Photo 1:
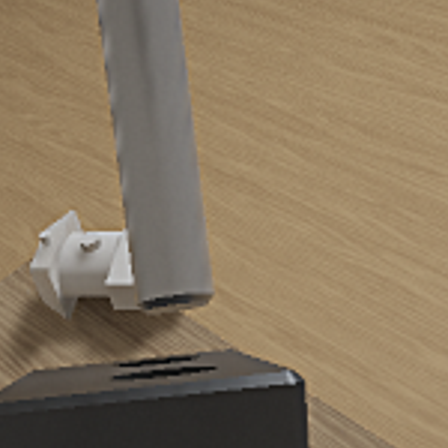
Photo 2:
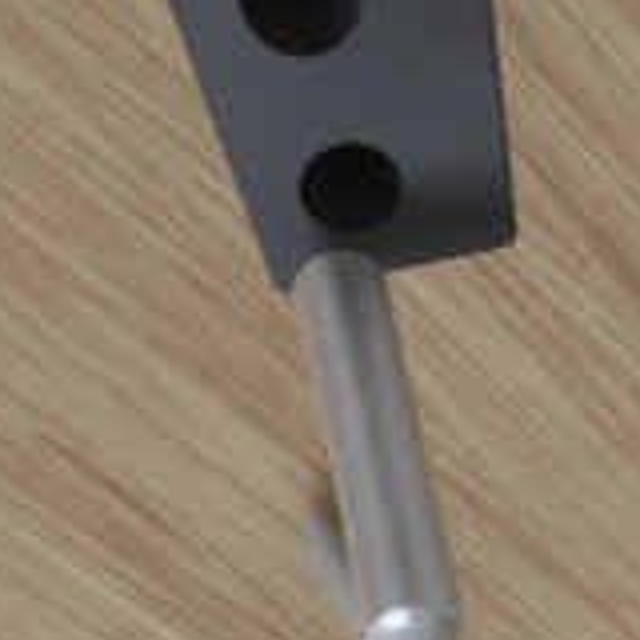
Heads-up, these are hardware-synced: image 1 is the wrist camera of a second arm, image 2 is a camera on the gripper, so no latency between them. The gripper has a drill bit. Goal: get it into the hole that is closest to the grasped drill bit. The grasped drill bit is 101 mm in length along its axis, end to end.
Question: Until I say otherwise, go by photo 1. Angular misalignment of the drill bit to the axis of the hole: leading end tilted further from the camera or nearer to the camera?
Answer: Nearer
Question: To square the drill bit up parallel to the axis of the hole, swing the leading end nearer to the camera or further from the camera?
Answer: Further
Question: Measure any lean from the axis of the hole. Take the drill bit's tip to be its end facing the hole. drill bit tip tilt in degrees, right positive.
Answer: 1.7
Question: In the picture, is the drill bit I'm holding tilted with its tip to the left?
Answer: No
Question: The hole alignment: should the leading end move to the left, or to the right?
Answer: Left
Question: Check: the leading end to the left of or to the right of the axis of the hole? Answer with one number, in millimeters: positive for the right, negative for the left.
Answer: 3
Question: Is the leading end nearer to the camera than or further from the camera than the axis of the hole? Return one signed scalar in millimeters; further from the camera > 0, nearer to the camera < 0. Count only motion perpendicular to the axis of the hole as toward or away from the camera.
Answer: 6
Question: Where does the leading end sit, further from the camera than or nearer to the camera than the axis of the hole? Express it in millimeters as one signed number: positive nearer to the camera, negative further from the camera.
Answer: -6
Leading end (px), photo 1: [176, 308]
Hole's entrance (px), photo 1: [156, 361]
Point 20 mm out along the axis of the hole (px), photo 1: [139, 198]
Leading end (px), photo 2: [339, 277]
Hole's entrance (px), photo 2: [351, 189]
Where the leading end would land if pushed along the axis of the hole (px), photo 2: [331, 236]
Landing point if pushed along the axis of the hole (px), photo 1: [181, 356]
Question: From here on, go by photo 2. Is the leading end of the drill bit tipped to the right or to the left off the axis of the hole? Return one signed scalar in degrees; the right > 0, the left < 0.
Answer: -1.9
